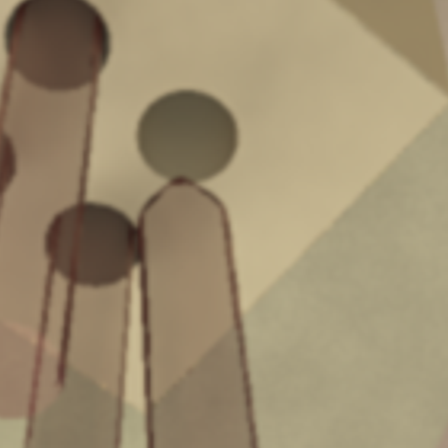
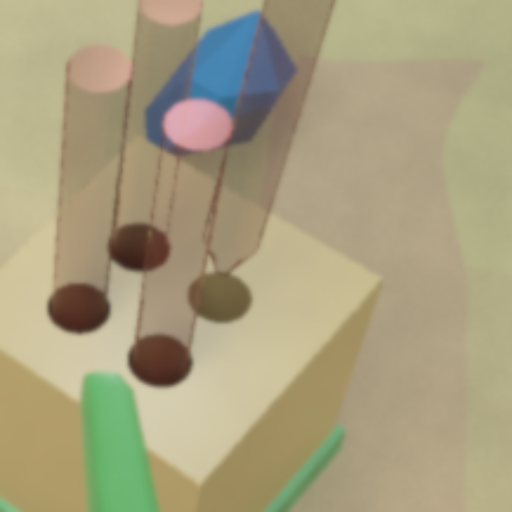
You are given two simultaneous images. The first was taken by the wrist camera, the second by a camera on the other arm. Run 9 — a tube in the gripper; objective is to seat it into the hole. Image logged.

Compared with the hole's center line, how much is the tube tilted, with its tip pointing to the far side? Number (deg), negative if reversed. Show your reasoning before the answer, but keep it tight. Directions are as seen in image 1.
Tip at (180, 186)
30 mm back along its center line: (194, 358)
If it were straight, that would be at (174, 367)
The difference has a component of 8.8 px to the near side
At about 9.82 px/mm, that's 8.8 / 9.82 = 0.9 mm
Its tail end leans asin(0.9 / 30) = 2° that way, so its tip points to the far side
=> 2
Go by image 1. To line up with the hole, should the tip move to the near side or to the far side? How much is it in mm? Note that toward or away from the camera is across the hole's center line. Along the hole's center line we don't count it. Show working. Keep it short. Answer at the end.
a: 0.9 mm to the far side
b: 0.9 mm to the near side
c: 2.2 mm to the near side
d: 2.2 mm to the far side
Image 1: tip at (180, 186), hole at (187, 137)
Image 2: tip at (222, 270), hole at (219, 297)
Let g be the gap along the axis, d the offset away from image 1's camera, and s the offset to the right in image 1
s ≈ -0.6 mm
In image 1 it looks 4.6 mm out along the axis: 0.47 g + 0.88 d = 4.6
In image 2 it looks 4.1 mm out along the axis: 0.6 g - 0.78 d + 0.15 s = 4.1
Solving: g = 8.1 mm, d = 0.9 mm
=> b
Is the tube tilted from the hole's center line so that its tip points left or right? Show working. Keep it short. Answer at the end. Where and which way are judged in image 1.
Tip at (180, 186)
30 mm back along its center line: (194, 358)
If it were straight, that would be at (174, 367)
The difference has a component of 20.6 px right
At about 11.9 px/mm, that's 20.6 / 11.9 = 1.7 mm
Its tail end leans asin(1.7 / 30) = 3° that way, so its tip points left
=> left
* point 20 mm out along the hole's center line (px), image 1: (184, 243)
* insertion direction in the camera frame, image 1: [0.01, -0.69, 0.73]
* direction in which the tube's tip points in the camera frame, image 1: [-0.05, -0.67, 0.74]
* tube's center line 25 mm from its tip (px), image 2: (253, 160)
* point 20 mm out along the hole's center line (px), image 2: (235, 217)
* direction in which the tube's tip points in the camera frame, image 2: [-0.01, 0.57, 0.82]
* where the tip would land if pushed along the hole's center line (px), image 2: (216, 301)
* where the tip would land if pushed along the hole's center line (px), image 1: (181, 145)
